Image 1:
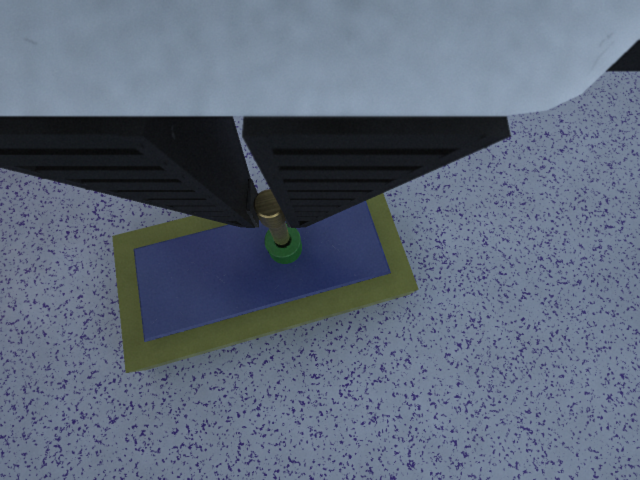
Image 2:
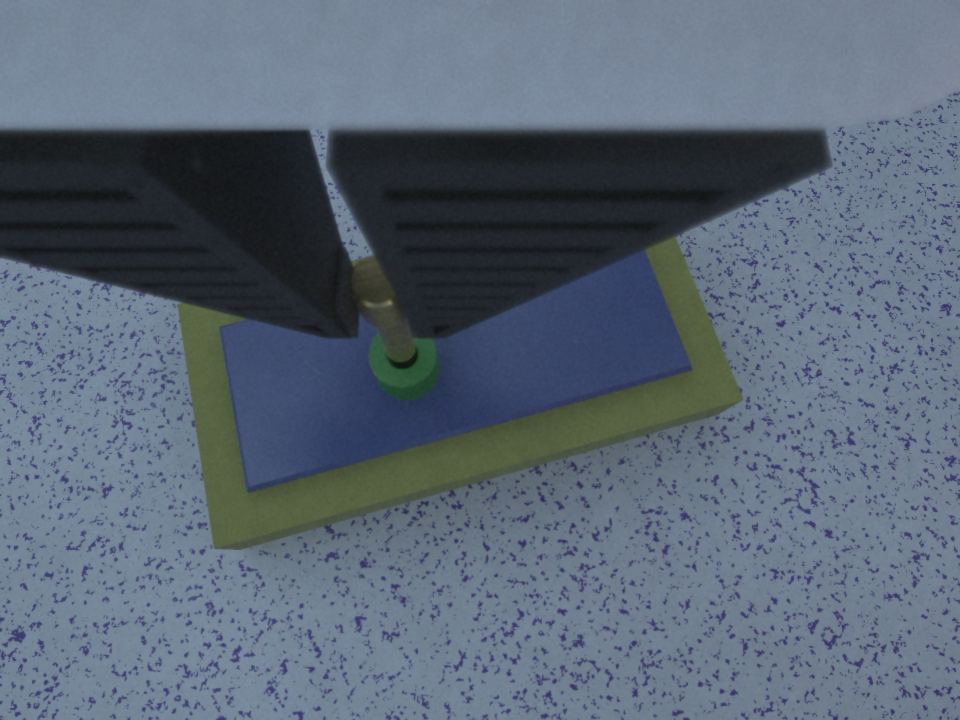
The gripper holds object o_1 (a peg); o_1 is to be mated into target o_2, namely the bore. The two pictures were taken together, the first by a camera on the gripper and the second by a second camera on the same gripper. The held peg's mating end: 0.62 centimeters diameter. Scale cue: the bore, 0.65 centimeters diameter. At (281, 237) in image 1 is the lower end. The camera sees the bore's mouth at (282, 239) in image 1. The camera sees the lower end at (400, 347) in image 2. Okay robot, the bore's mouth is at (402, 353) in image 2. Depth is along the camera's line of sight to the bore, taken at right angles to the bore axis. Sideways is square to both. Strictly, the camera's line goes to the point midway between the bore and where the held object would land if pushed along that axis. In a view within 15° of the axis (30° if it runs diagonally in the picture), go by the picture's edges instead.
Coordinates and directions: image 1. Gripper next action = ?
It's lined up and straight, so push it straight in.
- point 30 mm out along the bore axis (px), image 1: (272, 210)
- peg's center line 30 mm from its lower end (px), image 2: (380, 287)
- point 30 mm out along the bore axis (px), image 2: (383, 297)
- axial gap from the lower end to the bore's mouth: 3.6 mm
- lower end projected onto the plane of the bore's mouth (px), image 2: (402, 353)
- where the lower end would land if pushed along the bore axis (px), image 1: (282, 239)
